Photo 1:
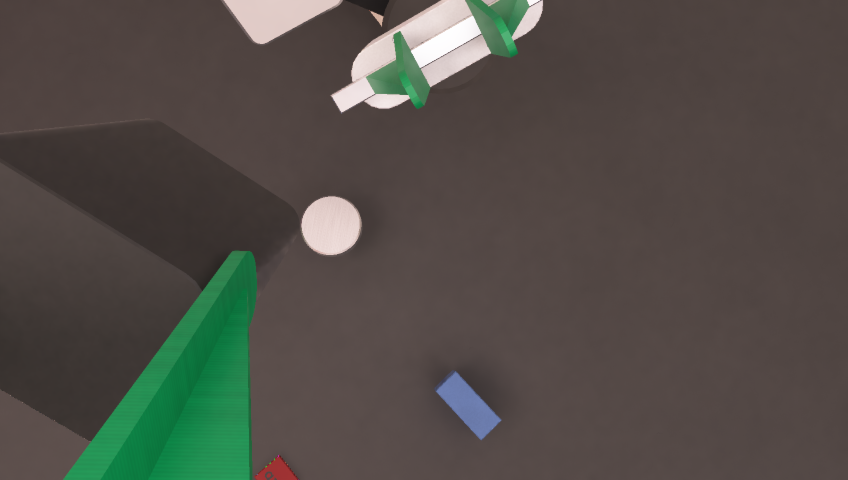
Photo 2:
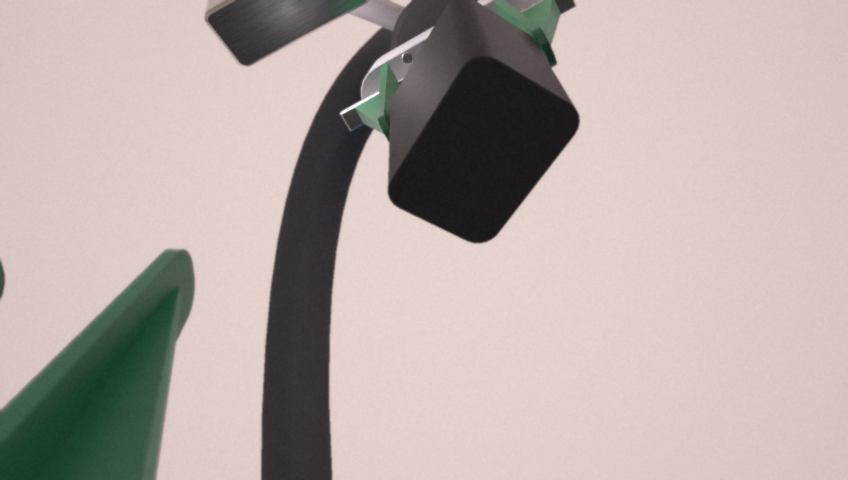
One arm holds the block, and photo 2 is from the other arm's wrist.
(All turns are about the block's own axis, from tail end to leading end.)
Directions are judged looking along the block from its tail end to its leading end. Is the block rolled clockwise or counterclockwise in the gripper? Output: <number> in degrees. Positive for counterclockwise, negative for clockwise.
-31
